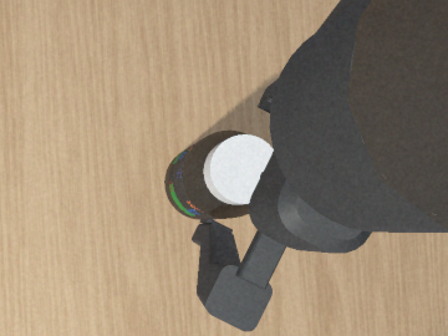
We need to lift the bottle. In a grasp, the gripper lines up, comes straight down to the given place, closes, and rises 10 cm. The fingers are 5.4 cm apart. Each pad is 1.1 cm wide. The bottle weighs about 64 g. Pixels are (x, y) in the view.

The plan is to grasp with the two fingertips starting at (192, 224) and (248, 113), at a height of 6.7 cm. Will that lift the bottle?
Yes
